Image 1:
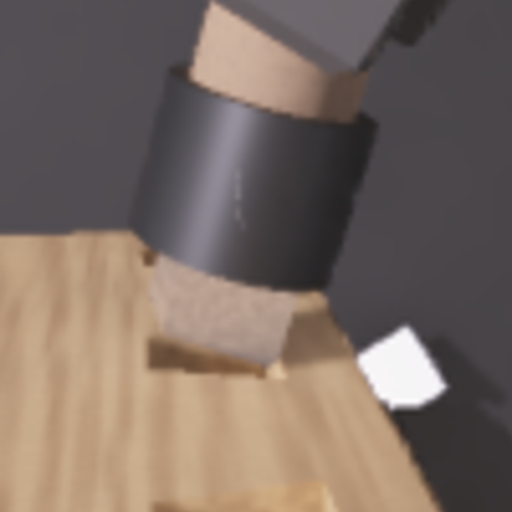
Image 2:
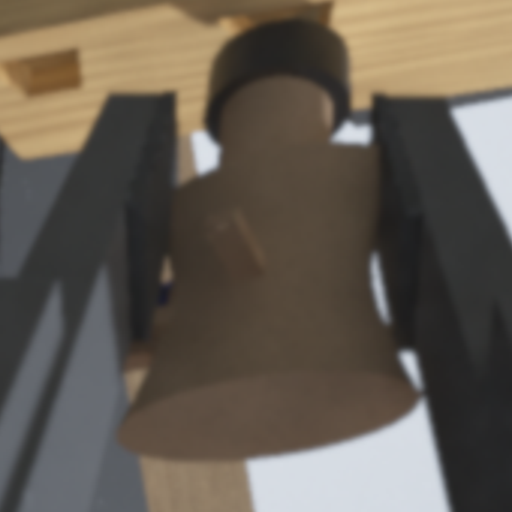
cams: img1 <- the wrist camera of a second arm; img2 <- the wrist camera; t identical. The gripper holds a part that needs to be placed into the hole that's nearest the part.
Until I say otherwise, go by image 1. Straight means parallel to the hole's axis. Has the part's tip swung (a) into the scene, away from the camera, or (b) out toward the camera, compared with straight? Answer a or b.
a
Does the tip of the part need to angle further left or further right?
Further right
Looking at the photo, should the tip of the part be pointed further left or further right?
It should be pointed further right.
